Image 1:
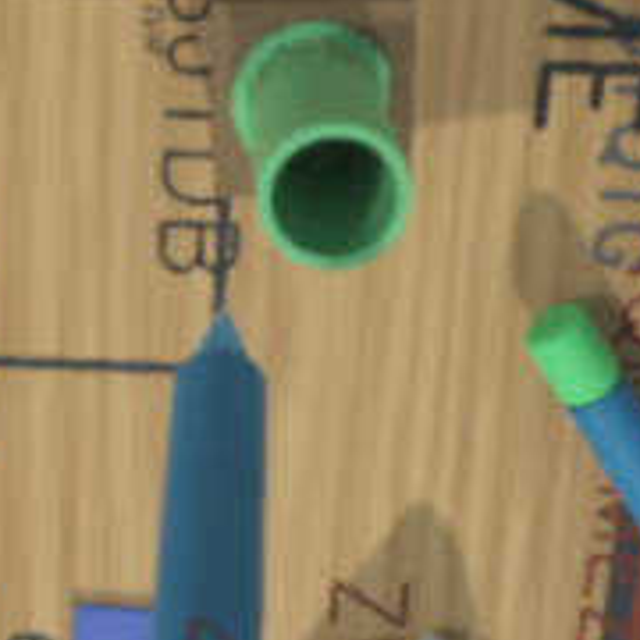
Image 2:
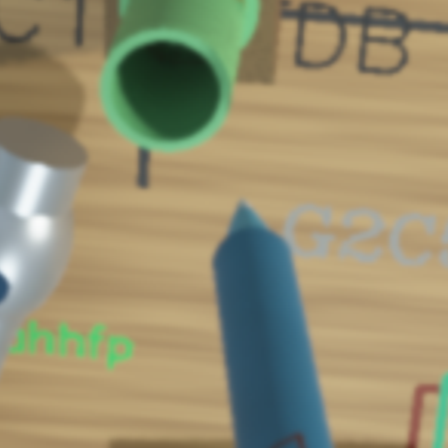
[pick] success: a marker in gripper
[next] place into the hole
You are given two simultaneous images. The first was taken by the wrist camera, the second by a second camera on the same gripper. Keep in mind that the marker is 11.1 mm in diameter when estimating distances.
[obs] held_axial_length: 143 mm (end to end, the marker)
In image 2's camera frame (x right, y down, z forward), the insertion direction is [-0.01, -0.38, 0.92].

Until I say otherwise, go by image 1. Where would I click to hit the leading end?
x=223, y=310
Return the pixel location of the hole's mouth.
x=334, y=198
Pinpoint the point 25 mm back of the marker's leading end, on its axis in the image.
x=217, y=421
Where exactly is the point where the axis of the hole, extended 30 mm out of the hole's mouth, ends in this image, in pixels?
x=353, y=288
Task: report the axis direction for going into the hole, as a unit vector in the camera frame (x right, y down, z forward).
[0.00, -0.39, 0.92]
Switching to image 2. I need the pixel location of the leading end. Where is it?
x=242, y=201
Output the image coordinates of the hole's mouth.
x=165, y=91
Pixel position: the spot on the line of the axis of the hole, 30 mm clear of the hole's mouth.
x=143, y=173
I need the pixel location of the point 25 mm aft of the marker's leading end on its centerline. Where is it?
x=256, y=287
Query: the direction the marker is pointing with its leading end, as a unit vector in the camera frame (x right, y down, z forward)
[-0.14, -0.43, 0.89]
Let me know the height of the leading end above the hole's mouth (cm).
0.74
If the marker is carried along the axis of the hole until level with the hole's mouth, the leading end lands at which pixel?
x=245, y=181
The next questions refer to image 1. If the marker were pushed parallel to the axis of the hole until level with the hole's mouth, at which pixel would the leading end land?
x=222, y=287
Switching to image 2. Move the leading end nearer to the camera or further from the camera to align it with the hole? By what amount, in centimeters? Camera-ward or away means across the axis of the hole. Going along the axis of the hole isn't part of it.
1.18 cm nearer
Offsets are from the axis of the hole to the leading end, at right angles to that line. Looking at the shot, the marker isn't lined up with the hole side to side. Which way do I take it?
Left
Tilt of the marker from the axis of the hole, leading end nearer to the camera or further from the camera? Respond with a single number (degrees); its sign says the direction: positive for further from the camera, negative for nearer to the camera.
-1
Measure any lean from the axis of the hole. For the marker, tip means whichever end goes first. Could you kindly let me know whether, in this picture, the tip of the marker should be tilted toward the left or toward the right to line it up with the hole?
The tip should be tilted toward the right.
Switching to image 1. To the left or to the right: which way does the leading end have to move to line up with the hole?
right
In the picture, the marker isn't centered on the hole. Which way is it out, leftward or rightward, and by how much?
Leftward, 15.3 mm
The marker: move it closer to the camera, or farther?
Closer
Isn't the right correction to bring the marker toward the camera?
Yes
